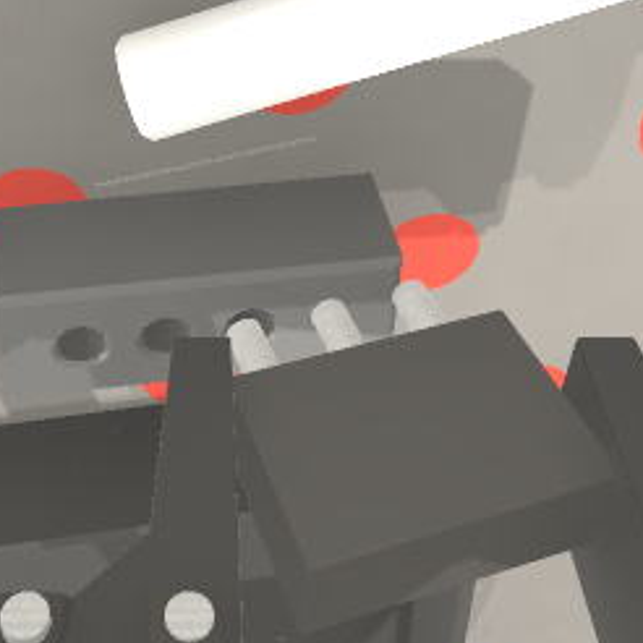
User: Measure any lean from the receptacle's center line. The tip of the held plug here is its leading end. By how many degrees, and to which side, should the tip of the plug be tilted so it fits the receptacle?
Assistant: 11° to the right
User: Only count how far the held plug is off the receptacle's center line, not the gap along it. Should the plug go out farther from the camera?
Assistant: Yes
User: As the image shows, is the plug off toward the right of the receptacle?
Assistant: Yes
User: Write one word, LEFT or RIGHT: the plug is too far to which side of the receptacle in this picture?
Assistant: RIGHT
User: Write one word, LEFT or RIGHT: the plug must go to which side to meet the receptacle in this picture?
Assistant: LEFT
